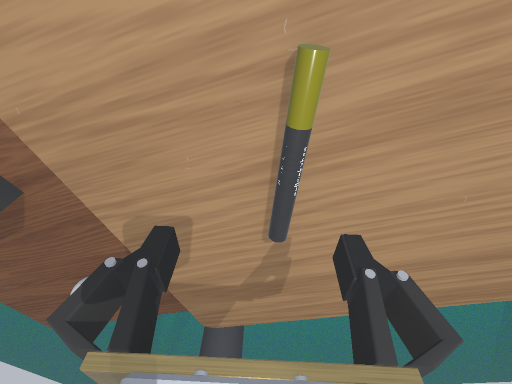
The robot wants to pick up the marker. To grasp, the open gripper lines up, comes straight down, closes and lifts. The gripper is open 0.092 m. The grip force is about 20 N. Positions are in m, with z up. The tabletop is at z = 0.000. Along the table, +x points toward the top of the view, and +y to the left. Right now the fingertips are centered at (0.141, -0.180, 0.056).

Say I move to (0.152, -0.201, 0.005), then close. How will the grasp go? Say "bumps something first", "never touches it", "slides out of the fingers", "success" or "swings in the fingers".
success

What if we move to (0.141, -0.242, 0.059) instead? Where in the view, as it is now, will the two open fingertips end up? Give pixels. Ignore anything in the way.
(285, 245) and (449, 253)

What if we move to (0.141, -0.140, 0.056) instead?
(110, 237) and (267, 244)

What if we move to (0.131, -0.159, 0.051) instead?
(149, 242) and (296, 249)

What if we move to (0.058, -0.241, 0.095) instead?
(276, 370) and (416, 377)

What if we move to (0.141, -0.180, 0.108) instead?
(142, 336) and (363, 348)
